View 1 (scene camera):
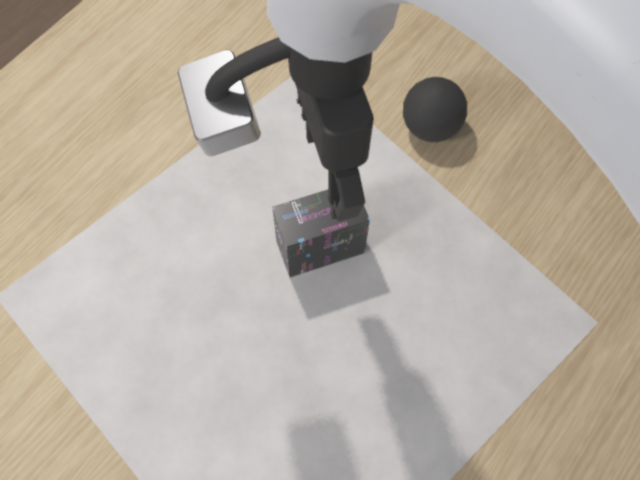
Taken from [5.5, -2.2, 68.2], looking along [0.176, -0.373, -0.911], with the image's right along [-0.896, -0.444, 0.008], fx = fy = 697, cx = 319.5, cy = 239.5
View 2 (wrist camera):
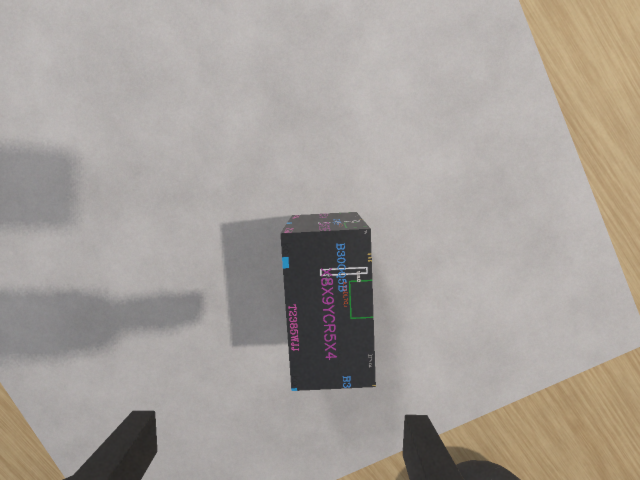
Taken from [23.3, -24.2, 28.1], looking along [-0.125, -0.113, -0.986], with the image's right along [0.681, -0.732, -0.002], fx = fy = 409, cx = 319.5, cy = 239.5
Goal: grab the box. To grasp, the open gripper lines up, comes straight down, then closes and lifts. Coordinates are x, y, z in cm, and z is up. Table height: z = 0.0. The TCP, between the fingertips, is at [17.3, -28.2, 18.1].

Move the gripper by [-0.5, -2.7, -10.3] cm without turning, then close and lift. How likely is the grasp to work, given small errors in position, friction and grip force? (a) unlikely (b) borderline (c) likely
c

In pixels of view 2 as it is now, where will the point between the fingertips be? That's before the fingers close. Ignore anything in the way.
[331, 347]

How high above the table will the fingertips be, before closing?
7.8 cm

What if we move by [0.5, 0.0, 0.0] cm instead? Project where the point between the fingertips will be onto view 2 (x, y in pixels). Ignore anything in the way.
[292, 421]

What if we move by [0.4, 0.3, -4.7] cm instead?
[295, 343]

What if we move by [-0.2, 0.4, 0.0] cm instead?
[264, 429]

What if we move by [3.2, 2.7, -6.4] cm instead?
[298, 242]
